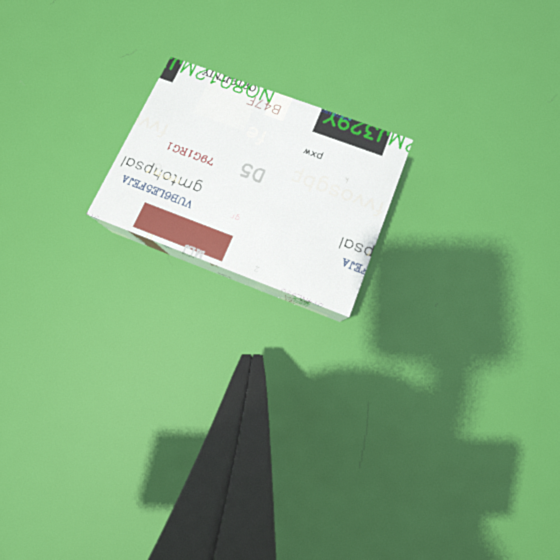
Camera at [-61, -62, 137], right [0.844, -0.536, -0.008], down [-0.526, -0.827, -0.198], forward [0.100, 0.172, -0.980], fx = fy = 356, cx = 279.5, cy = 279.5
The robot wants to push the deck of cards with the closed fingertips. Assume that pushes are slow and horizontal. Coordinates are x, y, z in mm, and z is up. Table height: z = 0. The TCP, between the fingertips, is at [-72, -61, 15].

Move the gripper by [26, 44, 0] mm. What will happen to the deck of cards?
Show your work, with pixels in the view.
The push goes from [252, 367] to [250, 223].
In the view, it goes mostly up.
The center of mass is at [254, 188]. Projected to the push's height, it's at [253, 182].
The push's line passes through the center of mass.
Pushing up, through the center of mass, slides it with almost no turn.
Answer: It slides along with almost no turn.

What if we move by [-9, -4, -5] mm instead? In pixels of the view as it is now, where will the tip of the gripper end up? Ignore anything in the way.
[237, 391]

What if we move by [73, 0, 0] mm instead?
[428, 254]

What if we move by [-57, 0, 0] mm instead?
[101, 465]

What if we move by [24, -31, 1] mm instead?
[367, 410]

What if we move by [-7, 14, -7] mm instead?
[218, 342]
